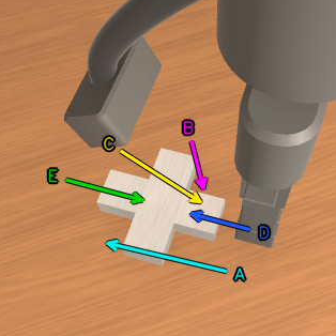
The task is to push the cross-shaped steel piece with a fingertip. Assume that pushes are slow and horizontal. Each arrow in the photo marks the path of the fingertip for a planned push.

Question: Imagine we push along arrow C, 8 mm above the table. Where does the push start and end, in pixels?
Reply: From [121, 151] to [200, 201]

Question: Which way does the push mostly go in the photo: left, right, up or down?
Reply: right

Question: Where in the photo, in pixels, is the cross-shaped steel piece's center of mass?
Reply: [161, 205]

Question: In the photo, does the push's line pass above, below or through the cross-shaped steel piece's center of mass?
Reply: Above it

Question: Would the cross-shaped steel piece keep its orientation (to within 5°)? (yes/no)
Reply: no
